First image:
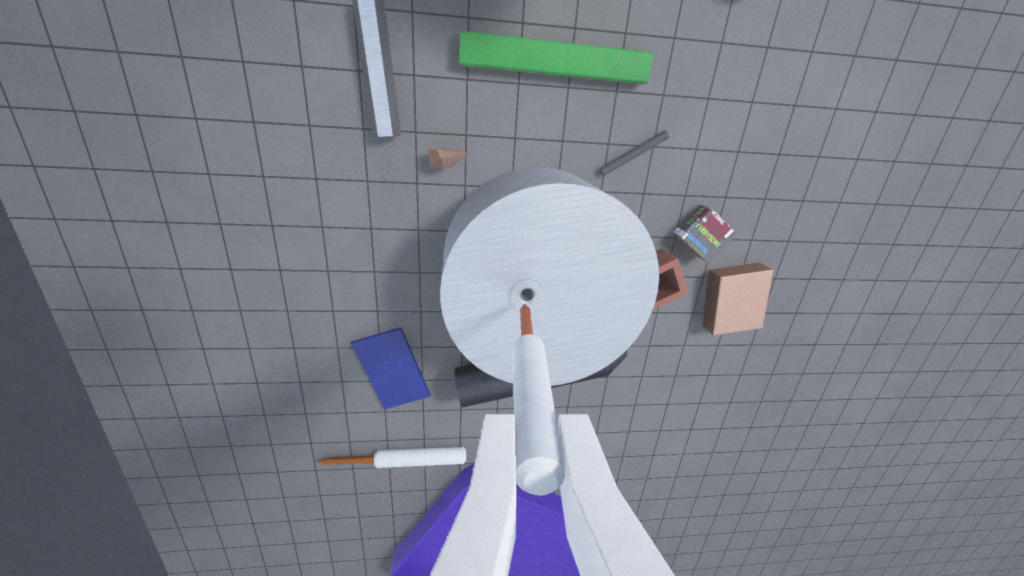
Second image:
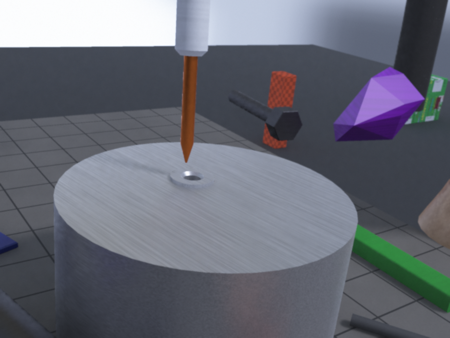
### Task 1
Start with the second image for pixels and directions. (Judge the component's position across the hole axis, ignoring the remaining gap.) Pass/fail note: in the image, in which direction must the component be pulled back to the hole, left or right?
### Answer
Right

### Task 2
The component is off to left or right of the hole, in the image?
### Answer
Left

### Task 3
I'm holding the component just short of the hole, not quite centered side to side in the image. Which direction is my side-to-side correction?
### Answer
Rightward.

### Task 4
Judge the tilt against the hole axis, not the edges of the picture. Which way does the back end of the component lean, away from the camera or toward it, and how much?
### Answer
Away from the camera, 6.9 degrees.

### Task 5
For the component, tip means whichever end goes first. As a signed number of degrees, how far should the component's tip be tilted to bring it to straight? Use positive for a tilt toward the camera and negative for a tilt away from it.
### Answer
-6.9°

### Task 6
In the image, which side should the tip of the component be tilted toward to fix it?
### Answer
Left

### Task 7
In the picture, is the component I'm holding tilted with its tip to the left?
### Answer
No

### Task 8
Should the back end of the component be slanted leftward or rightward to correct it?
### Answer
It should be slanted rightward.
